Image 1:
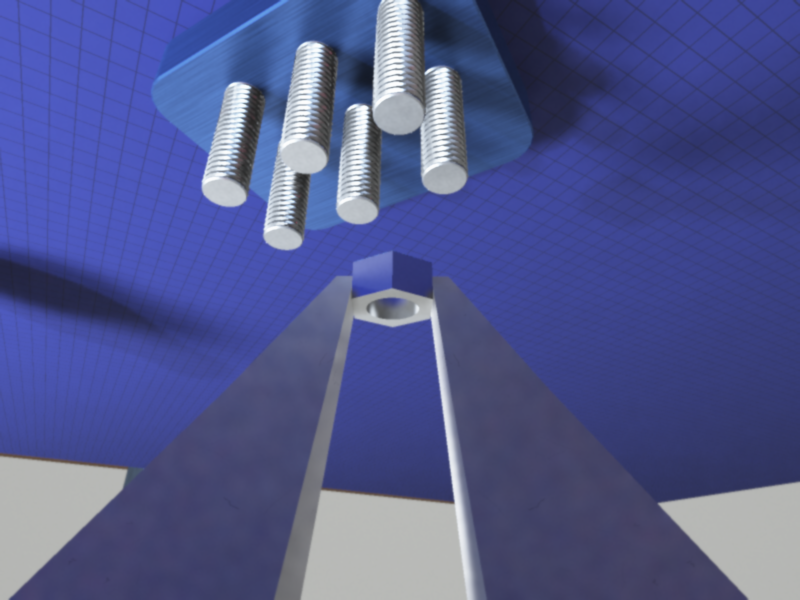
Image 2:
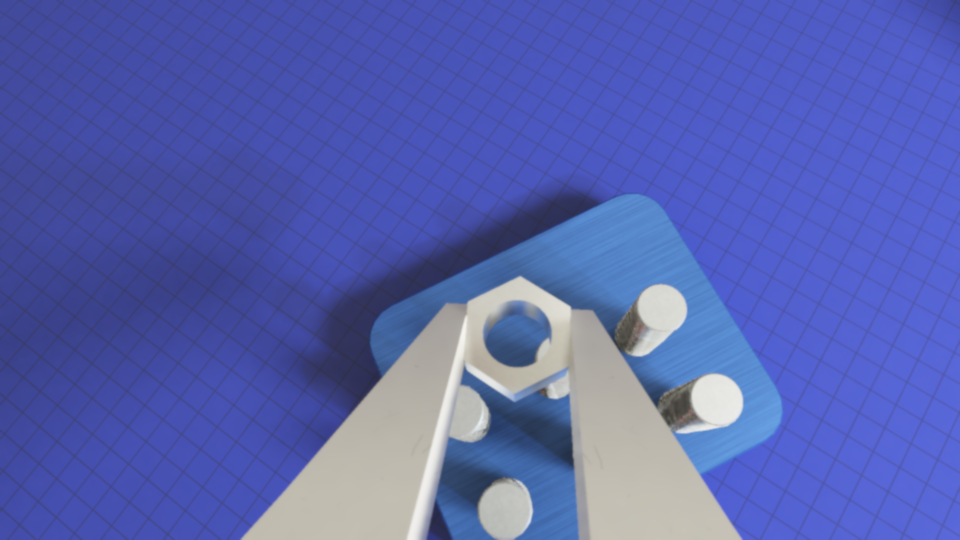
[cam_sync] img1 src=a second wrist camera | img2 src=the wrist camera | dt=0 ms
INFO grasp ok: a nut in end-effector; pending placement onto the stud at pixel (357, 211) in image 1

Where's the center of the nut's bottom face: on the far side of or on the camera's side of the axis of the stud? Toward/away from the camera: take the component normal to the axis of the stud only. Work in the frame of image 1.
Camera's side
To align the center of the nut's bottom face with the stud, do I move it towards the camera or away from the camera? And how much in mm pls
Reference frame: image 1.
Away, 2 mm
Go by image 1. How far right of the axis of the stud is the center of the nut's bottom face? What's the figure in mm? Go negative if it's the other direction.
10
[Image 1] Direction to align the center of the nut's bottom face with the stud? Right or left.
Left
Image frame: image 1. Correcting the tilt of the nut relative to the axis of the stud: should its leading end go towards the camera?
No
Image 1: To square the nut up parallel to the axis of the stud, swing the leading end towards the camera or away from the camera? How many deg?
Away, 3.4 degrees
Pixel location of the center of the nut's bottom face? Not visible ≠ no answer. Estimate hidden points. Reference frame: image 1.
[392, 272]
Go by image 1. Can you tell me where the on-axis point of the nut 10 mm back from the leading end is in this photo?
[392, 308]
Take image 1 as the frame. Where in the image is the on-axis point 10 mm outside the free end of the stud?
[355, 241]
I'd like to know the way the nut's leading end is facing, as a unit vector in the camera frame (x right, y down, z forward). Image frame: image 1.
[0.00, -0.90, 0.44]
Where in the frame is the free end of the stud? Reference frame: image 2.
[561, 358]
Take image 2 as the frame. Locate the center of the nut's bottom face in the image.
[517, 345]
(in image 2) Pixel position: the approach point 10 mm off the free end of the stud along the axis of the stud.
[564, 351]
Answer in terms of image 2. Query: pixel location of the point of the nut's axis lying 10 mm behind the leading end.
[517, 333]
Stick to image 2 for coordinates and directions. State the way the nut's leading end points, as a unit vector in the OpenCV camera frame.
[0.06, 0.36, 0.93]
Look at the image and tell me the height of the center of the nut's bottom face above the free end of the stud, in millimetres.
20 mm
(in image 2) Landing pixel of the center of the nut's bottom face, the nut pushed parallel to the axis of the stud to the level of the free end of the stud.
[517, 360]
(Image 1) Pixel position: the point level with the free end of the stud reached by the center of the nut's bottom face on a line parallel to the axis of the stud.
[393, 209]
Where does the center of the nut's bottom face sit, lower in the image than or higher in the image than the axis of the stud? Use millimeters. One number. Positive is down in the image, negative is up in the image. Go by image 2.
1
